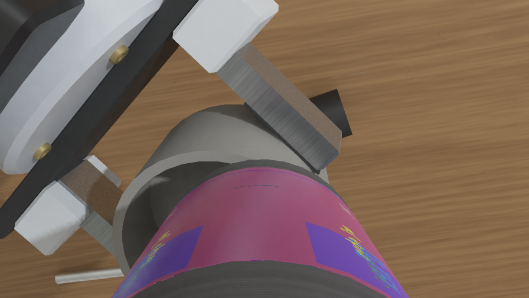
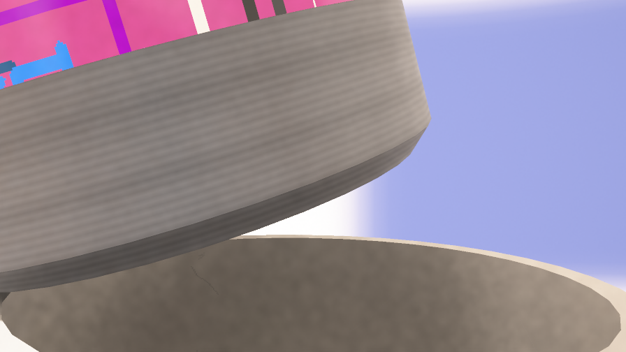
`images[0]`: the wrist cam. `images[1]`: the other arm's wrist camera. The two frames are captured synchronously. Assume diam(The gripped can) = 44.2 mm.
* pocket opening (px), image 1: (217, 250)
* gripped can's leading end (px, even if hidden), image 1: (261, 256)
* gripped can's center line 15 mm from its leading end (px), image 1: (261, 281)
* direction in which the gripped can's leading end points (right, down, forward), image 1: [0.00, -0.13, 0.99]
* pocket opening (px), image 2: (311, 282)
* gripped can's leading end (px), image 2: (201, 199)
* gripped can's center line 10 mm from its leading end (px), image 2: (168, 95)
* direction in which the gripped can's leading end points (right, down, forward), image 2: [0.27, 0.95, 0.16]
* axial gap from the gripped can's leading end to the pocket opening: 6.3 mm
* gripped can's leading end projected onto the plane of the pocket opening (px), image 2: (200, 266)
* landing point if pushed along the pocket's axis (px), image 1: (265, 240)
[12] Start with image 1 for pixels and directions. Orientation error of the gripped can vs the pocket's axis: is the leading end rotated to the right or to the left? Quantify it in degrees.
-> 3° left
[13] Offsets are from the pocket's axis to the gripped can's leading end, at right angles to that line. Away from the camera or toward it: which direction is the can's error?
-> Toward the camera.
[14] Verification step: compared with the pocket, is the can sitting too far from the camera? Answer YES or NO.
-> NO
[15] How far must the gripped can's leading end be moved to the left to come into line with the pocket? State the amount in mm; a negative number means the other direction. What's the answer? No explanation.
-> +10.0
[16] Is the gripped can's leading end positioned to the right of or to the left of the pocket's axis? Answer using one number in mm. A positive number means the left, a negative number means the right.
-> -10.0
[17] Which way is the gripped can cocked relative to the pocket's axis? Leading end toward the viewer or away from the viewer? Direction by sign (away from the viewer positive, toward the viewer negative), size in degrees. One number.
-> +17
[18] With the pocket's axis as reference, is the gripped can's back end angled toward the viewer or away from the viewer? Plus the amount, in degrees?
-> 17° toward
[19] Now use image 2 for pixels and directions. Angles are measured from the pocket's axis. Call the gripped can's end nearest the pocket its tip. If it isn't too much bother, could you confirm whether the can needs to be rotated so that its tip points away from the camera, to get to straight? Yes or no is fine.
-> No
